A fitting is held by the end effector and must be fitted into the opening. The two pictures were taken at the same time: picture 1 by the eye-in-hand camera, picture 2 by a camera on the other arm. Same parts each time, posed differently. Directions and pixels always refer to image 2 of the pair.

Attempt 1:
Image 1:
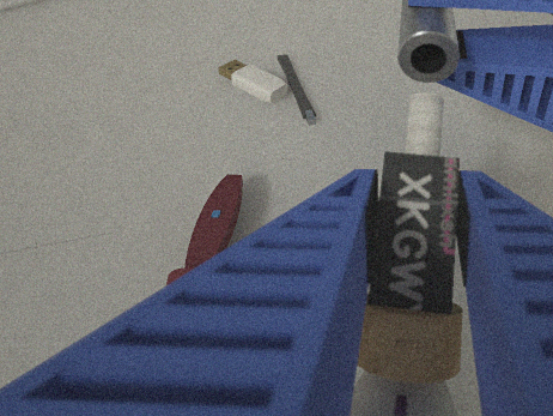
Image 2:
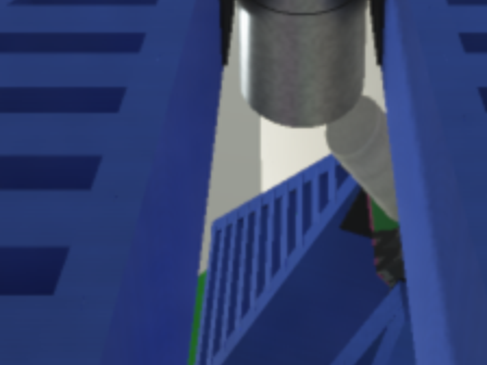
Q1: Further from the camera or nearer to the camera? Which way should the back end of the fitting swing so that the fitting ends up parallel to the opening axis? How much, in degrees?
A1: 7 degrees nearer
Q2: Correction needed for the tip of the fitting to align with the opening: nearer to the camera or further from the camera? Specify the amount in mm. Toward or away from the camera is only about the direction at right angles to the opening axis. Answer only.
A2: 1 mm nearer
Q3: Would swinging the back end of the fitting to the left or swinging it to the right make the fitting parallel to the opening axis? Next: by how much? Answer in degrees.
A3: 33 degrees left
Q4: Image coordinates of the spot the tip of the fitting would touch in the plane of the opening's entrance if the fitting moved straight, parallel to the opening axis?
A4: (352, 75)

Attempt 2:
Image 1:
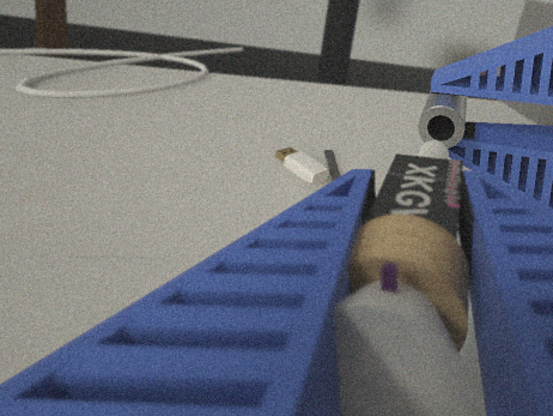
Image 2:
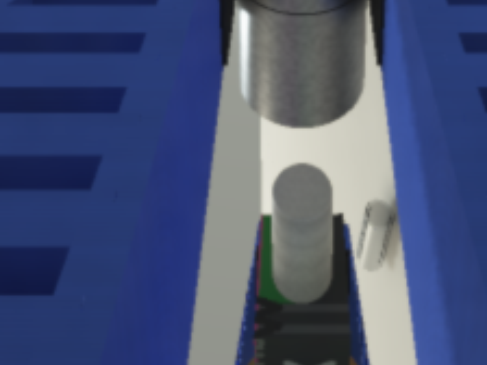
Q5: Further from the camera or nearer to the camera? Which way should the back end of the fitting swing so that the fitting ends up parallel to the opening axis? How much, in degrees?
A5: 0 degrees
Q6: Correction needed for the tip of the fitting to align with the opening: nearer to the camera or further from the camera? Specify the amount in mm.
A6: 0 mm
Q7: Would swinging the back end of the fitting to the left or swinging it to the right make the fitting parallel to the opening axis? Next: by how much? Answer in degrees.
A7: 0 degrees
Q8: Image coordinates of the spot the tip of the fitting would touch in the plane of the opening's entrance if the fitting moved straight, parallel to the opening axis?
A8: (302, 76)

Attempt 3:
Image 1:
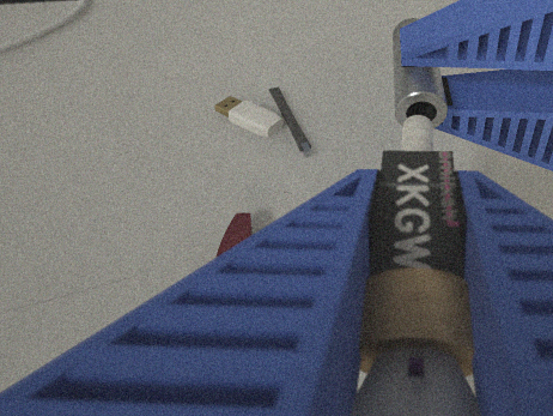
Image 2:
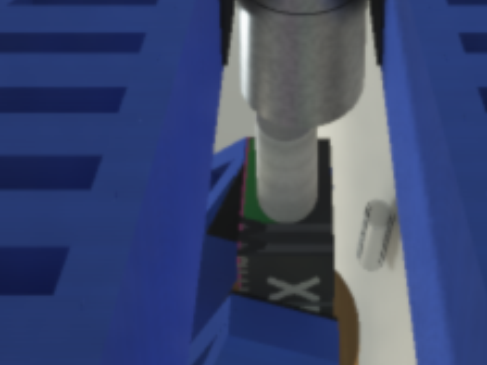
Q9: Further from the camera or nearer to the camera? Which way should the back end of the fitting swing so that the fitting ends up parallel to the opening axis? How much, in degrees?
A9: 4 degrees nearer
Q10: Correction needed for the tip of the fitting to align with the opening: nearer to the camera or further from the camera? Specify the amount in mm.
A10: 2 mm nearer
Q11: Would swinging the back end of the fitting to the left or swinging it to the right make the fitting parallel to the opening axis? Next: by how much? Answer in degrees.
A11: 0 degrees
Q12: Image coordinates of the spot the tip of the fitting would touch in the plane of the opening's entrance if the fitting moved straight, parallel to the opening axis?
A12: (285, 67)

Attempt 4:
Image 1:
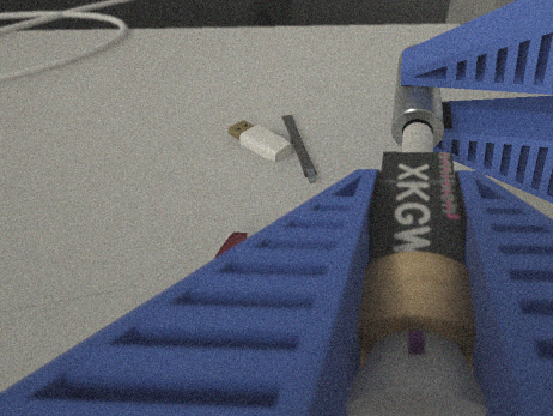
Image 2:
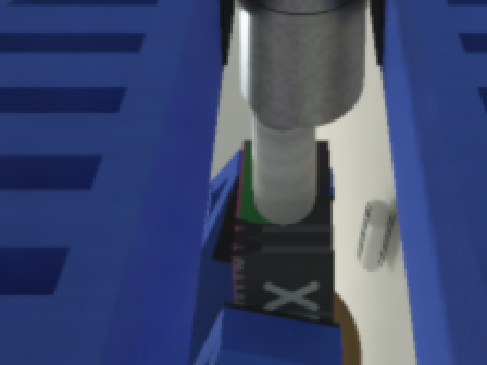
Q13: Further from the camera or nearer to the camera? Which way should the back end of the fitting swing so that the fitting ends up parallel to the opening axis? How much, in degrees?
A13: 0 degrees
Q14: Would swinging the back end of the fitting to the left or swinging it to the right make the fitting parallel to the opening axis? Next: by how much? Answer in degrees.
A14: 0 degrees
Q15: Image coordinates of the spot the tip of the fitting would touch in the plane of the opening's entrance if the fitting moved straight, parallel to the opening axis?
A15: (283, 77)

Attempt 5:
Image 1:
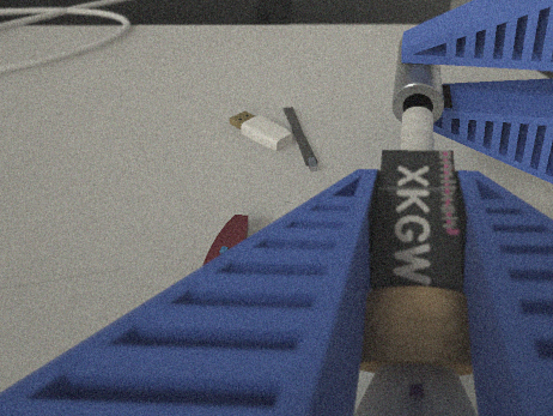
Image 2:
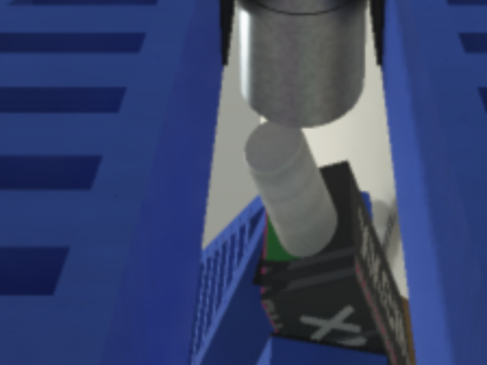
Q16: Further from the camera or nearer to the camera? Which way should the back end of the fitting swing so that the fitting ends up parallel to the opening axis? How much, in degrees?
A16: 1 degree further
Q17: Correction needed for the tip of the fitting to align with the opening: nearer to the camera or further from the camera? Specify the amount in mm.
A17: 0 mm
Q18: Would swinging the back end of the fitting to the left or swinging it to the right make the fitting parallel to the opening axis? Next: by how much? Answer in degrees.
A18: 18 degrees left
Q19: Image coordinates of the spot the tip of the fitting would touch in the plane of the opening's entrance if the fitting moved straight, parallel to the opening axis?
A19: (271, 77)

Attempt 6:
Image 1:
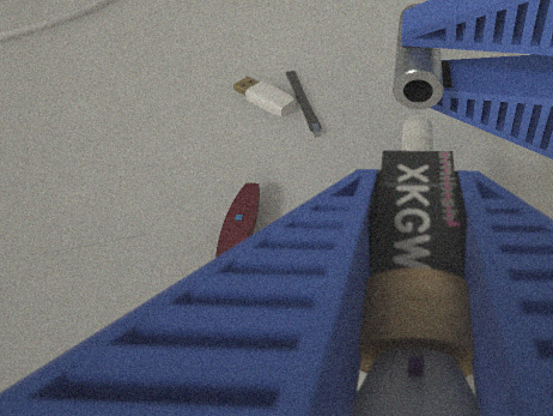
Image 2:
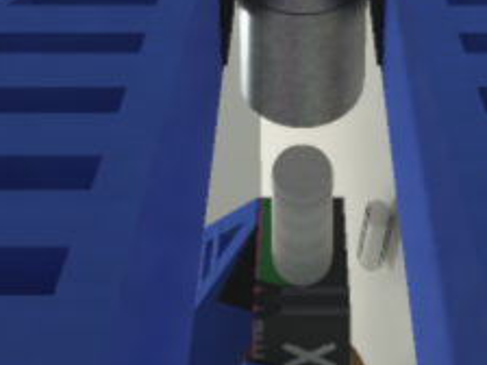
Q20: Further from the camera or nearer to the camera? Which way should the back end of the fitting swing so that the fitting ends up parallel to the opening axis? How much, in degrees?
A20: 0 degrees
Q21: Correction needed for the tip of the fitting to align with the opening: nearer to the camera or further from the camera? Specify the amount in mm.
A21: 0 mm
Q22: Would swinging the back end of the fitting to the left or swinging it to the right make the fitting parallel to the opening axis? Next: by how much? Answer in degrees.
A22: 0 degrees
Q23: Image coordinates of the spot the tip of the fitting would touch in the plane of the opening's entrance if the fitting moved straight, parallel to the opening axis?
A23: (302, 77)
